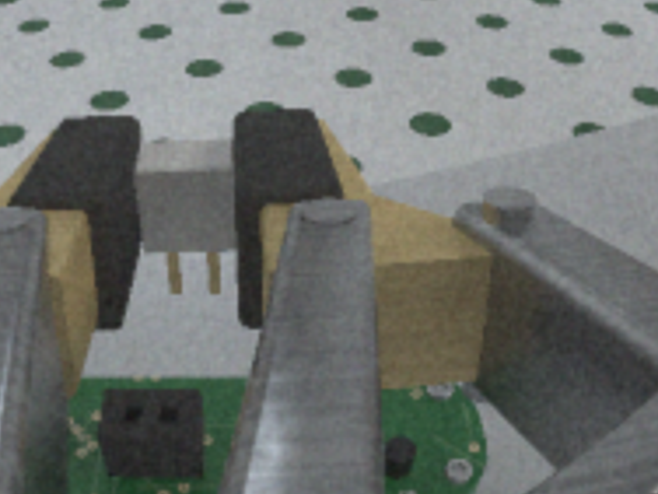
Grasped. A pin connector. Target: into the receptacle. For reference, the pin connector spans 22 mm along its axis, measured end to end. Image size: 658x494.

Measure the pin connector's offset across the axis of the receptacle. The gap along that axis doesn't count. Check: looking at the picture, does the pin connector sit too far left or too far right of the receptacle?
Too far right

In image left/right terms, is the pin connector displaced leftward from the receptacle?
No

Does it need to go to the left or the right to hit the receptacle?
left

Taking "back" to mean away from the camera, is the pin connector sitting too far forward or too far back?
too far back

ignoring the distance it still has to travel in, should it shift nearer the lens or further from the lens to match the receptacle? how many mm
nearer the lens, 6.7 mm

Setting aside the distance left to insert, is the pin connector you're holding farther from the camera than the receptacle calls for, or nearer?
Farther
